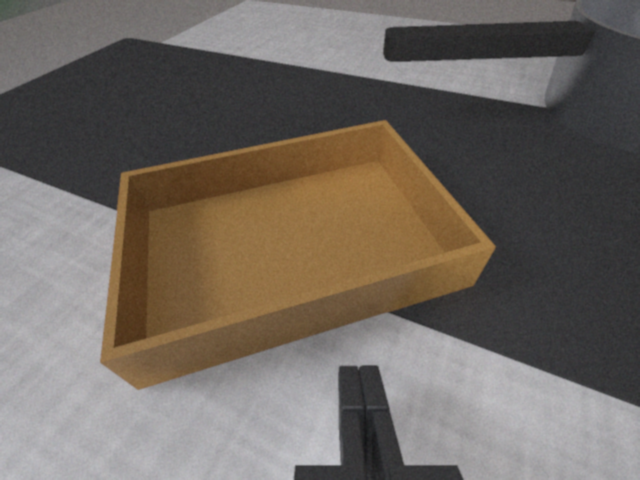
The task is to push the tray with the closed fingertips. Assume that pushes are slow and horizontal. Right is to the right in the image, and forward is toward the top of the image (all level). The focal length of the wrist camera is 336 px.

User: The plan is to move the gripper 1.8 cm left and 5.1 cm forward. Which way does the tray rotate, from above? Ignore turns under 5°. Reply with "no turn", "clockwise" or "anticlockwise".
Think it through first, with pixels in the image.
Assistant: The push goes from (358, 398) to (309, 278).
In the image, it goes mostly up.
The center of mass is at (289, 233). Projected to the push's height, it's at (288, 227).
The push's line passes through the center of mass.
Pushing up, through the center of mass, slides it with almost no turn.
Answer: no turn

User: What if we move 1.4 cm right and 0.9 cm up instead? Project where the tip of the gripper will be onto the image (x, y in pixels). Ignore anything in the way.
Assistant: (402, 389)

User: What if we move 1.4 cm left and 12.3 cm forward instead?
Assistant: (318, 176)

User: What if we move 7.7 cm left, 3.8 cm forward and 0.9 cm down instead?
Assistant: (179, 314)
